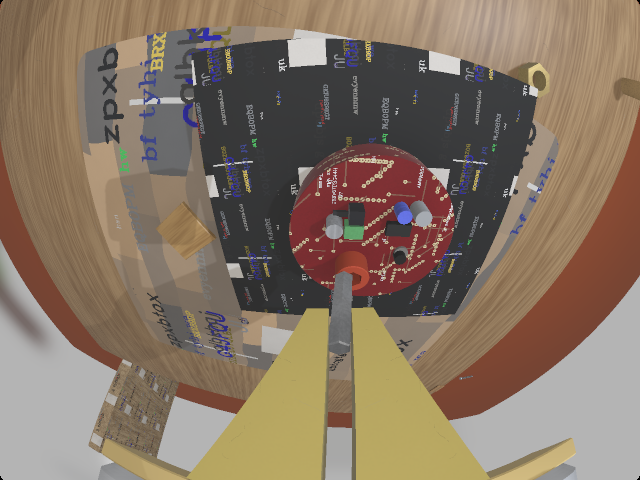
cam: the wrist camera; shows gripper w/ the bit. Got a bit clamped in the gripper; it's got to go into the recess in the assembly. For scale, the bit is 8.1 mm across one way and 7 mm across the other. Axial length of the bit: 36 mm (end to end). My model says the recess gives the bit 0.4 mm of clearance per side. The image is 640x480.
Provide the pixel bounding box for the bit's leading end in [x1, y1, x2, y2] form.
[336, 271, 351, 283]

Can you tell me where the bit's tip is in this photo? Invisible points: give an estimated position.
x=344, y=277

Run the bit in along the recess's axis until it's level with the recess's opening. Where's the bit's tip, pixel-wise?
x=343, y=274

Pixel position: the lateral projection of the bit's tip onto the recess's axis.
x=352, y=282

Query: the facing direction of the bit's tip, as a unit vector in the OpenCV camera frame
[0.12, -0.51, 0.85]

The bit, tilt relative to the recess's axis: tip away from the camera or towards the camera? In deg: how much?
away, 6°

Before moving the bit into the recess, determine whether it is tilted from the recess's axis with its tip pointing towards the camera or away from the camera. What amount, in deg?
away, 6°

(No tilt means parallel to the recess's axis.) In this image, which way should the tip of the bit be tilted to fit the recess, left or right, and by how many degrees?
Left, 4 degrees

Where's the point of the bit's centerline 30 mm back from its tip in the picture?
x=340, y=333

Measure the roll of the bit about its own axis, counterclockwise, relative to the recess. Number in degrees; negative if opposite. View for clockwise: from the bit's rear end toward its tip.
+5

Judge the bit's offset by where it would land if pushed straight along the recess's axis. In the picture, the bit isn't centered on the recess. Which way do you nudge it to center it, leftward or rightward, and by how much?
Rightward, 3.6 mm

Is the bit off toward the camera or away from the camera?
toward the camera

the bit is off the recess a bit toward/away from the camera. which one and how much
toward, 3.4 mm
